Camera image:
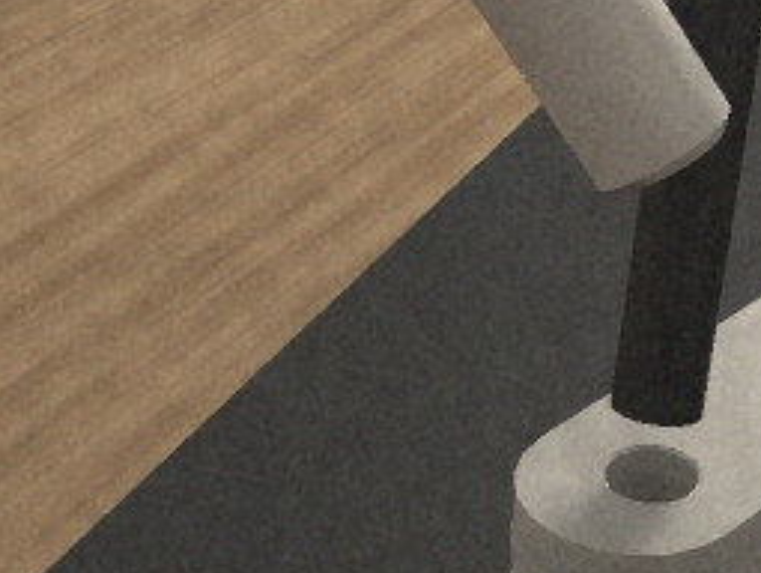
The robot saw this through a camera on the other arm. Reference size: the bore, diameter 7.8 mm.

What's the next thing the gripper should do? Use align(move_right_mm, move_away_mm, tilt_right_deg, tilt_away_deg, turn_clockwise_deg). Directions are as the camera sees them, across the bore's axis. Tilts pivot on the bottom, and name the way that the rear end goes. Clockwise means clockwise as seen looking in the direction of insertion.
align(0.0, 0.0, -4, -14, 0)
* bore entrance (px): (651, 473)
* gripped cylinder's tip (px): (656, 409)
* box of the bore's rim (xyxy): [604, 446, 698, 500]
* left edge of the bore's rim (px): (604, 470)
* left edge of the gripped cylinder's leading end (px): (610, 403)
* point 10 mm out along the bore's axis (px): (659, 371)
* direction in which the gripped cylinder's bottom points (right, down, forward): [-0.15, 0.94, 0.30]
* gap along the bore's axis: 6 mm
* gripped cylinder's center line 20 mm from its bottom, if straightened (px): (671, 192)
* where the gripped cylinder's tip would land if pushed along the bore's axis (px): (651, 473)
